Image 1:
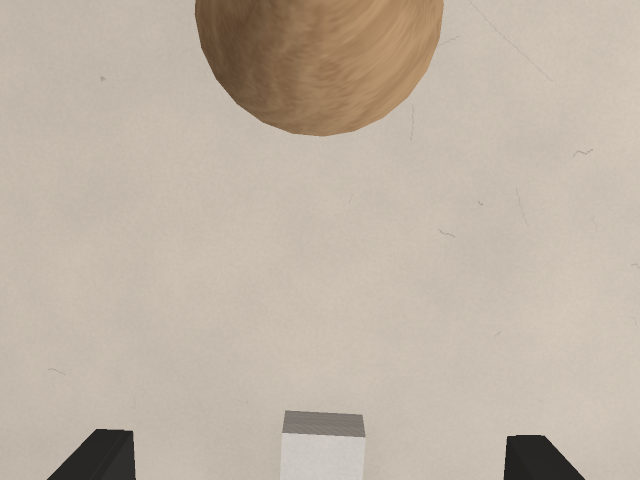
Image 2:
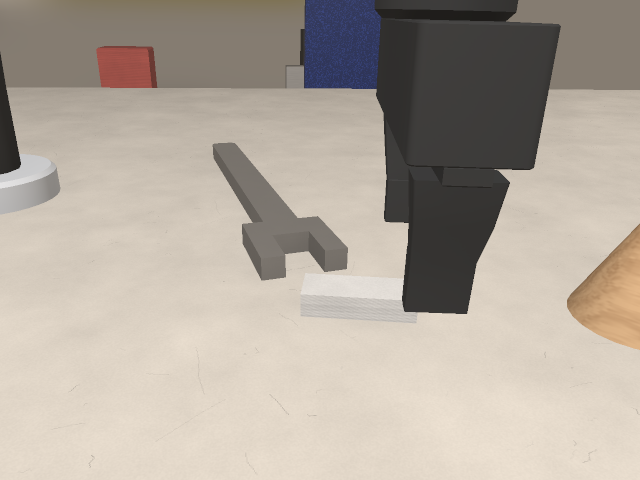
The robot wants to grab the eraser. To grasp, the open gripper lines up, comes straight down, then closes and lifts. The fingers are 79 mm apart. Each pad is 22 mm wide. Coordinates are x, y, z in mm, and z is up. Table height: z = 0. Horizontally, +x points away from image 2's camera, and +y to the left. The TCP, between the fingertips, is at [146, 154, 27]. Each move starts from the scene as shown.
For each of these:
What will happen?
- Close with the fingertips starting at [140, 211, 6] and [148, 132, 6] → It's held firmly, and lifts cleanly.
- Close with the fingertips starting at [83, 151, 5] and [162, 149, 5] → A finger catches its edge, and pushes it aside.
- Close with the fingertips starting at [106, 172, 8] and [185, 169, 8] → It's held firmly, and lifts cleanly.
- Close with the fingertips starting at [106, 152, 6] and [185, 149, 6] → It's held firmly, and lifts cleanly.
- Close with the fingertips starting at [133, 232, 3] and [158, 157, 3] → A finger hits the eraser on the way in.
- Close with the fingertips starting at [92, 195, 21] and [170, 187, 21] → The fingers miss it, and close on air.
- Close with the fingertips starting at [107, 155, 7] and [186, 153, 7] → It's held firmly, and lifts cleanly.
